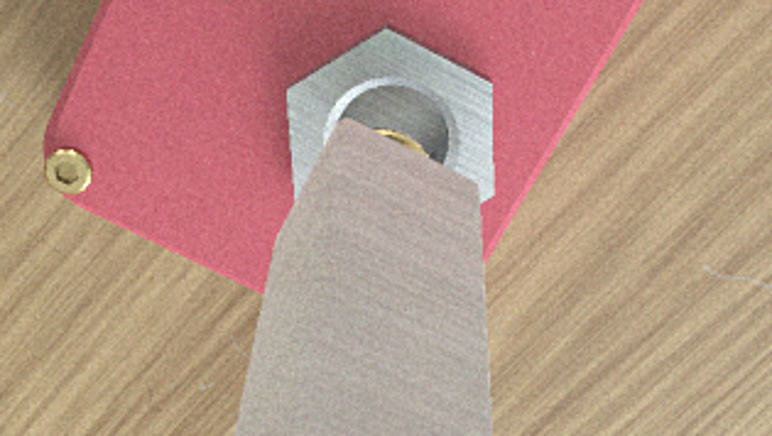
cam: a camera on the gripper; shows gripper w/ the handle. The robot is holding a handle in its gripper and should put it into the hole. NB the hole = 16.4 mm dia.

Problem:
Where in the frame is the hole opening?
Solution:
[391, 143]
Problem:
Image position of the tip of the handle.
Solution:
[379, 182]
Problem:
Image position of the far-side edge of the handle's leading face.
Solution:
[375, 231]
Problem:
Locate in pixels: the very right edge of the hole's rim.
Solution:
[449, 148]
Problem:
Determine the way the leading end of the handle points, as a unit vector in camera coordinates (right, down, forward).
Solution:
[0.00, -0.44, 0.90]
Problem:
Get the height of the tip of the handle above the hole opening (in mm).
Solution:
11.6 mm
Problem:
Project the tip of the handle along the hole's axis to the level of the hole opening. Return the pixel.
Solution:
[381, 154]
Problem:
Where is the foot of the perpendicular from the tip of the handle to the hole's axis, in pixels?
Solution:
[389, 171]
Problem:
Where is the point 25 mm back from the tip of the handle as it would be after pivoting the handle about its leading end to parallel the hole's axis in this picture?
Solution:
[373, 253]
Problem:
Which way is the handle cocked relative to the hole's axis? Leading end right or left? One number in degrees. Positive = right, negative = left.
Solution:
0.0
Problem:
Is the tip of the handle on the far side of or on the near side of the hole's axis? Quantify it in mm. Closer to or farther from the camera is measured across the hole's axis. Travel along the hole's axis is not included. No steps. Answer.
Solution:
far side, 1.7 mm
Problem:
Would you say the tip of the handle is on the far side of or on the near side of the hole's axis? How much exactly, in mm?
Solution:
far side, 1.7 mm
